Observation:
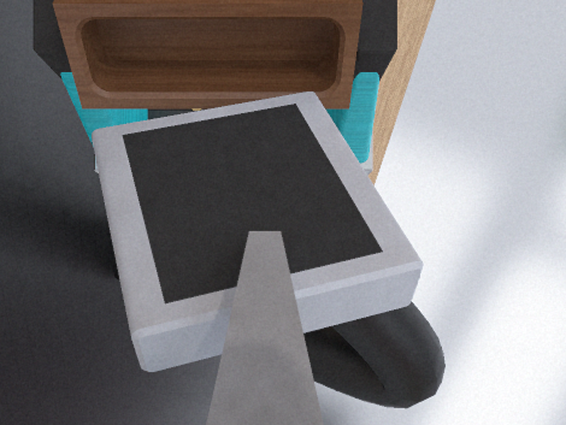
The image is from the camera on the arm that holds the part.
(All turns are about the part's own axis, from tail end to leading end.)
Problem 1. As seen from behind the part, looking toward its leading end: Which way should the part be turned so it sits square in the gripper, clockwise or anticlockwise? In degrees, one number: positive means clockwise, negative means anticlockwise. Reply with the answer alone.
0
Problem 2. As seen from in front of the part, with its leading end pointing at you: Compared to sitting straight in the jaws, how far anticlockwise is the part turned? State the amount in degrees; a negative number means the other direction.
0
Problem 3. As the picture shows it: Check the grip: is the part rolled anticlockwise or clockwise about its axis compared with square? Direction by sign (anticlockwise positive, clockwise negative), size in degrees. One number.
0
